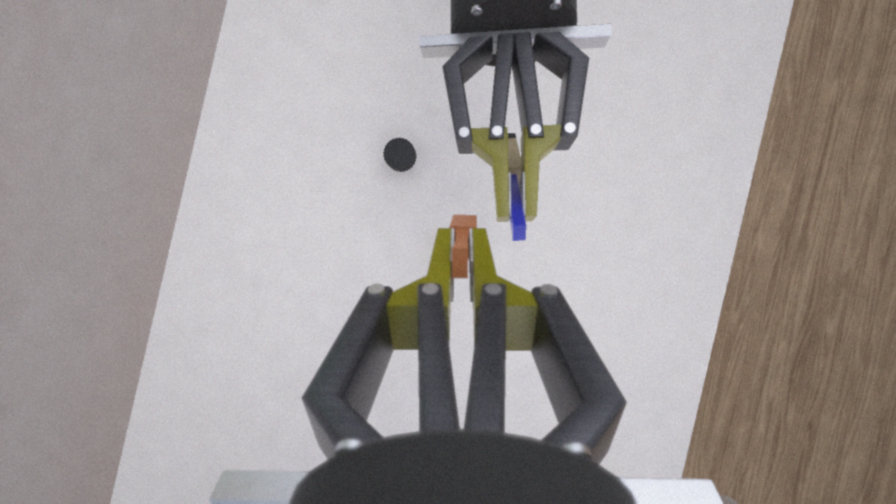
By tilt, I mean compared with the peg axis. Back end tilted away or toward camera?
toward
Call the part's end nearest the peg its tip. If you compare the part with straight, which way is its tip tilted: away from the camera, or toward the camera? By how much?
Away from the camera, 15.9 degrees
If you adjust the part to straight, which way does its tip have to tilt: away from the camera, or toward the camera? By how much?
Toward the camera, 15.9 degrees
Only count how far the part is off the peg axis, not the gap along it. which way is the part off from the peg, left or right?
left
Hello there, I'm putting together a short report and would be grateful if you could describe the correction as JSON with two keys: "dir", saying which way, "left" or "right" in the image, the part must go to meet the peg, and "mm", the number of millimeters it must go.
{"dir": "right", "mm": 23.2}
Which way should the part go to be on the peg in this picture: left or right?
right
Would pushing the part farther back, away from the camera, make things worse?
No
